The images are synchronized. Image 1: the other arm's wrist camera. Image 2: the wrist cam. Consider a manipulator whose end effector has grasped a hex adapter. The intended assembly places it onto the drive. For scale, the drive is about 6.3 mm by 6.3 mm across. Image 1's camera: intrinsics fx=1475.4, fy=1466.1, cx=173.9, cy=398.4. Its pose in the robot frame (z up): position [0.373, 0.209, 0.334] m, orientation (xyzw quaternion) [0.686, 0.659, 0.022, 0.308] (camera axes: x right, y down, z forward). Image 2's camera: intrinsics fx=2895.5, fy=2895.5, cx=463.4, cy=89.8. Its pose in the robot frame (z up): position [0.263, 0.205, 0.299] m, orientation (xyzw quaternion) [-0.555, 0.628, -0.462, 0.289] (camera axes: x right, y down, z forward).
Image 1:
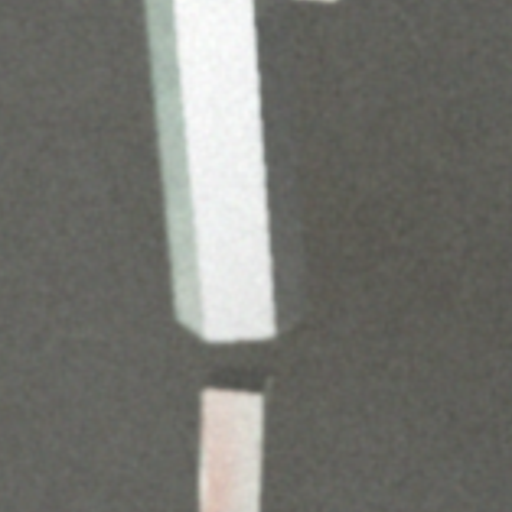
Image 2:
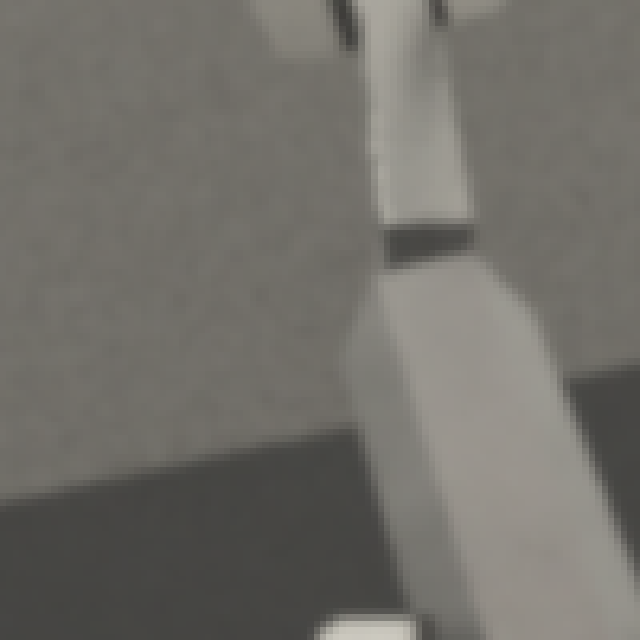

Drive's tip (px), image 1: (237,380)
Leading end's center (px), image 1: (242,318)
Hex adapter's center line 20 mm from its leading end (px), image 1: (227,136)
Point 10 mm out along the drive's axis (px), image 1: (239,294)
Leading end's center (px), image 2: (435,332)
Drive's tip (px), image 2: (428,259)
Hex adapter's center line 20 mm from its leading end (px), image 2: (490,497)
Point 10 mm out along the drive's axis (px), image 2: (439,334)
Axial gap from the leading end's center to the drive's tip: 6.3 mm
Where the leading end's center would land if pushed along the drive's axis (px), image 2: (429,285)
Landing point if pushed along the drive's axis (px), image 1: (241,371)

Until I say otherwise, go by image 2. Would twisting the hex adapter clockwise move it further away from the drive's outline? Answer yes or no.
Yes

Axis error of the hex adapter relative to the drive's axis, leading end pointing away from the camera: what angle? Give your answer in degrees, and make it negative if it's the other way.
-0.9

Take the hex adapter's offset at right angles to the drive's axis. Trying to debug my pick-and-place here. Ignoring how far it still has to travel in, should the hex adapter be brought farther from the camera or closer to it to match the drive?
Closer

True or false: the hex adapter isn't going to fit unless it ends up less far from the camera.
True
